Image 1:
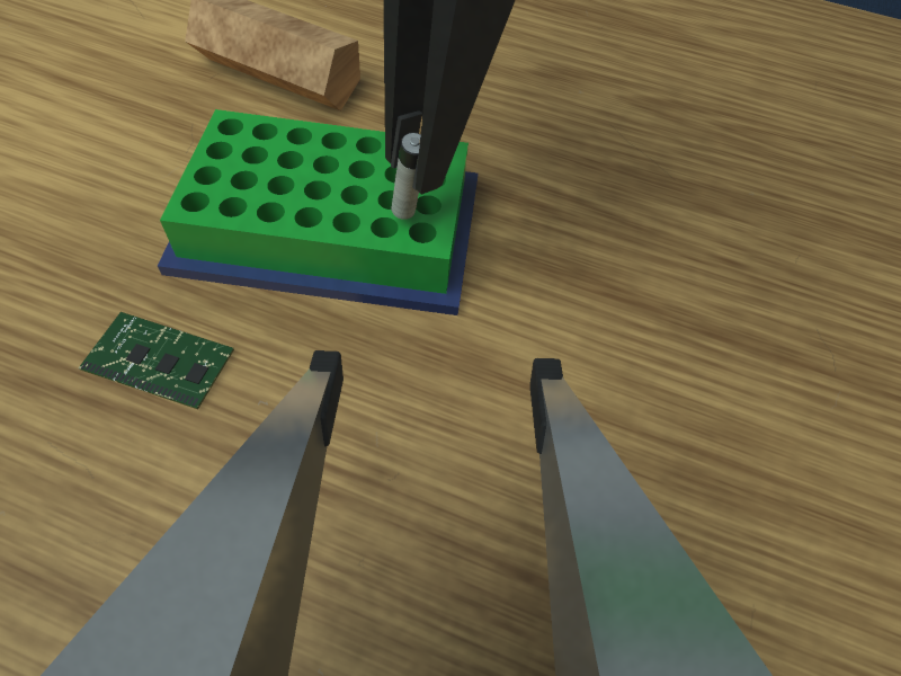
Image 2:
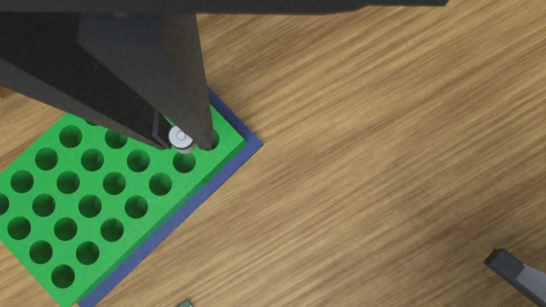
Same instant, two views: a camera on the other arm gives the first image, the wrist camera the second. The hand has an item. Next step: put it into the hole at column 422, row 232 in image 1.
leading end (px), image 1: (403, 209)
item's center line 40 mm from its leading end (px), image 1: (413, 149)
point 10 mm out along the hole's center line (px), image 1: (423, 216)
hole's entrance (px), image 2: (207, 139)
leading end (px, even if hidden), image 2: (185, 143)
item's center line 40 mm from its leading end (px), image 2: (181, 136)
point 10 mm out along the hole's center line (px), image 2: (204, 137)
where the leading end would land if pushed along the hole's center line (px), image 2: (188, 144)
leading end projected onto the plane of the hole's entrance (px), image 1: (403, 221)
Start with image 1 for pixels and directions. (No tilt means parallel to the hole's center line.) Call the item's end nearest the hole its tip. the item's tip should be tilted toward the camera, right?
yes
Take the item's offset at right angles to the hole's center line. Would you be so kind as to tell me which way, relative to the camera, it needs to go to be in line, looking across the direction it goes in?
Toward the camera
